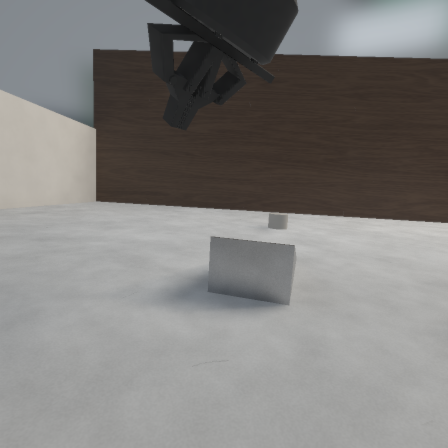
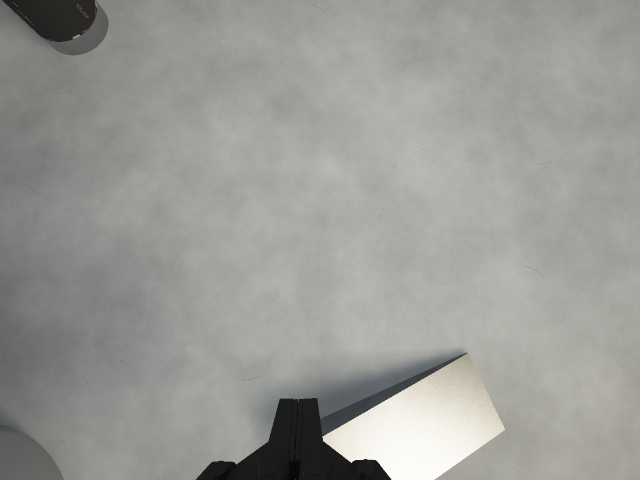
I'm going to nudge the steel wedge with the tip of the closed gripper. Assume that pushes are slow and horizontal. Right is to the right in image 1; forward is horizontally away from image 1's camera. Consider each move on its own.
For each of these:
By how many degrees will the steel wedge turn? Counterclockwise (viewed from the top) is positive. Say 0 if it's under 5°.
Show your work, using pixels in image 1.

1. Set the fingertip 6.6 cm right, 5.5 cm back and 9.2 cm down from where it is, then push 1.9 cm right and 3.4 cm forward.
Center of mass: (259, 263)
Path: (273, 285) to (293, 269)
Looking along the push, its line passes 3.0 cm right of the center of mass.
Pushing on the right turns it counterclockwise.
Answer: 23

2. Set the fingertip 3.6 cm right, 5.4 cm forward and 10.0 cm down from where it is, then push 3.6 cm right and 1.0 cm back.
Center of mass: (259, 263)
Path: (219, 251) to (260, 256)
Looking along the push, its line passes 3.7 cm left of the center of mass.
Pushing on the left turns it clockwise.
Answer: -28

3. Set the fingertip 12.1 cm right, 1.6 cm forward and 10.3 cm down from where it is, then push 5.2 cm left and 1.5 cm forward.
Center of mass: (259, 263)
Path: (325, 271) to (257, 262)
Looking along the push, its line passes 2.4 cm right of the center of mass.
Pushing on the right turns it counterclockwise.
Answer: 25

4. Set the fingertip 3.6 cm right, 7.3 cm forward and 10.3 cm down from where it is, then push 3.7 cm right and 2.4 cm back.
Center of mass: (259, 263)
Path: (220, 250) to (259, 258)
Looking along the push, its line passes 4.0 cm left of the center of mass.
Pushing on the left turns it clockwise.
Answer: -24

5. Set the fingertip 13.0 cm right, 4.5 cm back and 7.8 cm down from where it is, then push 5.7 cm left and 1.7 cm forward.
Center of mass: (259, 263)
Path: (384, 261) to (278, 249)
Looking along the push, its line passes 3.1 cm left of the center of mass.
Pushing on the left turns it clockwise.
Answer: -12

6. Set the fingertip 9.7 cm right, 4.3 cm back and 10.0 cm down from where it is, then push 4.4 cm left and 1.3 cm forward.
Center of mass: (259, 263)
Path: (321, 294) to (245, 282)
Looking along the push, its line passes 3.9 cm left of the center of mass.
Pushing on the left turns it clockwise.
Answer: -25

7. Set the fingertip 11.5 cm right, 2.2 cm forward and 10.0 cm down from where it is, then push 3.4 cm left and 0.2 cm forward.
Center of mass: (259, 263)
Path: (315, 265) to (273, 262)
Looking along the push, its line passes 1.9 cm right of the center of mass.
Pushing on the right turns it counterclockwise.
Answer: 17

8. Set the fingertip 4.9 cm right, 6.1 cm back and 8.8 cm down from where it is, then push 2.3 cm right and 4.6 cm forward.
Center of mass: (259, 263)
Path: (243, 280) to (272, 260)
Looking along the push, its line passes 1.5 cm right of the center of mass.
Pushing on the right turns it counterclockwise.
Answer: 18
